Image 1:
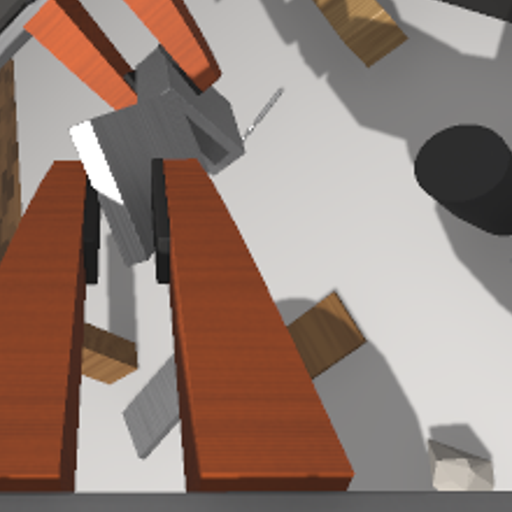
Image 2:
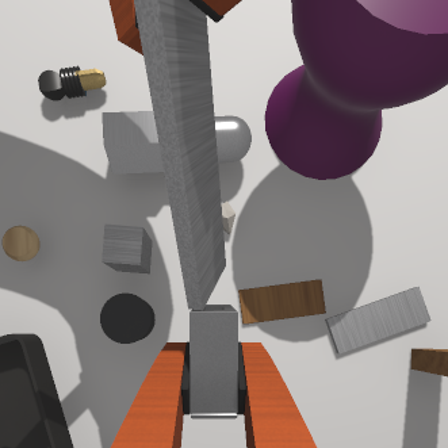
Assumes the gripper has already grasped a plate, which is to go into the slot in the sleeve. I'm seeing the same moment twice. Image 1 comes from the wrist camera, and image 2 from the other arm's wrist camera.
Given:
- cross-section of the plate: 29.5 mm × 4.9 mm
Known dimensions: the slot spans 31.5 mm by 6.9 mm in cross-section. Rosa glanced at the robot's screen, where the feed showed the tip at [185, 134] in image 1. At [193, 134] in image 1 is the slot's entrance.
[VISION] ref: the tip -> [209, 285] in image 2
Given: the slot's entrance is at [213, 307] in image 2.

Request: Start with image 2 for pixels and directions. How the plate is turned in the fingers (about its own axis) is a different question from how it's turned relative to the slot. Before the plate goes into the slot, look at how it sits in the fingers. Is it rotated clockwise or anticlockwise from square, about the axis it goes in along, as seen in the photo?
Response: It's rotated anticlockwise from square.

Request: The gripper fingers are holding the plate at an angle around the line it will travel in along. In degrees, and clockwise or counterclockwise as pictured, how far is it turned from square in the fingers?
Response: 23.1 degrees, counterclockwise

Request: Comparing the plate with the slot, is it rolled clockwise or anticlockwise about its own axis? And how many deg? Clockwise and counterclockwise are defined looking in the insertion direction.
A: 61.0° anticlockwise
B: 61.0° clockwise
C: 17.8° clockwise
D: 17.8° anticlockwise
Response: C

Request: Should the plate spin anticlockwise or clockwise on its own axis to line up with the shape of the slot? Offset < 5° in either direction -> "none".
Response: Anticlockwise

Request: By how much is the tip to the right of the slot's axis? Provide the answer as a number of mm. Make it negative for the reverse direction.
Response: -1.6

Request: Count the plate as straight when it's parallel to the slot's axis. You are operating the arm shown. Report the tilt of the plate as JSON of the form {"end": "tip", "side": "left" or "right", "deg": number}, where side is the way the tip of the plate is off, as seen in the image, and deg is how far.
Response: {"end": "tip", "side": "right", "deg": 5.5}

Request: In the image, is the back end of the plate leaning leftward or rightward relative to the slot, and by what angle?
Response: Leftward, 5.5°

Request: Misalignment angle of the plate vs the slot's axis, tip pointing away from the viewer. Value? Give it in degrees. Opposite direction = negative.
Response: 31.2

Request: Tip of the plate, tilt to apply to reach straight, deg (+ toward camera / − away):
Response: 31.2°

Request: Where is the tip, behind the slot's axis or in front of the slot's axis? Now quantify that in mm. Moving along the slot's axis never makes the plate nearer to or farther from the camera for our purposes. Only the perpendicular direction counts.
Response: 6.8 mm in front

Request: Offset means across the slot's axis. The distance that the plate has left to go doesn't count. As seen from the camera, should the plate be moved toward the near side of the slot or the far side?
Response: far
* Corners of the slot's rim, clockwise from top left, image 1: [154, 114], [169, 102], [230, 153], [215, 164]
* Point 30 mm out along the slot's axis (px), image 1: [204, 192]
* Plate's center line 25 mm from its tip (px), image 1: [169, 146]
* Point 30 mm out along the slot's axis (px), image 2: [213, 223]
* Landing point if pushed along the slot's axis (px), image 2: [209, 308]
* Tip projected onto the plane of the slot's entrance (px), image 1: [183, 120]
